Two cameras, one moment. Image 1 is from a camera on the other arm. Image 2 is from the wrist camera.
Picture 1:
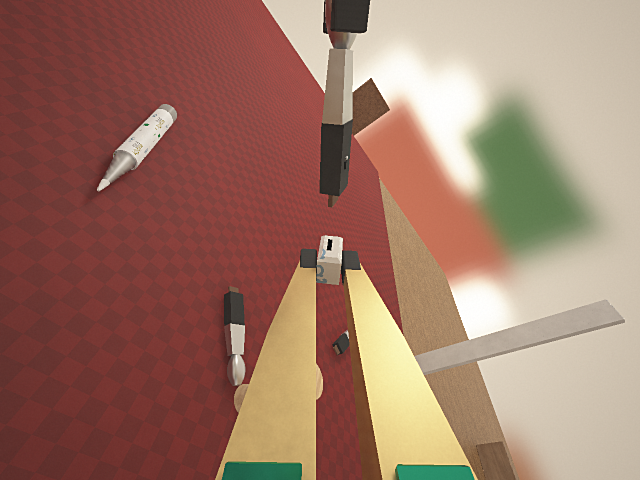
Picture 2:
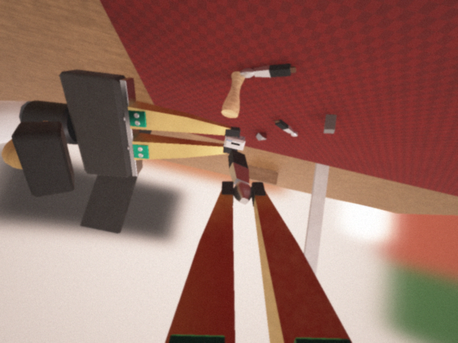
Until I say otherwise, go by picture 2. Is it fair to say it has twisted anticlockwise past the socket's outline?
No
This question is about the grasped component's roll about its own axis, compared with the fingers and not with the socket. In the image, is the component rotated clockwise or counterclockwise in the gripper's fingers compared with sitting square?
clockwise
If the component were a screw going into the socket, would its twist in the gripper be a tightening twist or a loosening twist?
It would be a tightening twist of 25 degrees.
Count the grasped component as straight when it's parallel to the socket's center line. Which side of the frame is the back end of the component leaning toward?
Right
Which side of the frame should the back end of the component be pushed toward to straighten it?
Left
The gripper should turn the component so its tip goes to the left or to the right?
So the tip goes to the right.
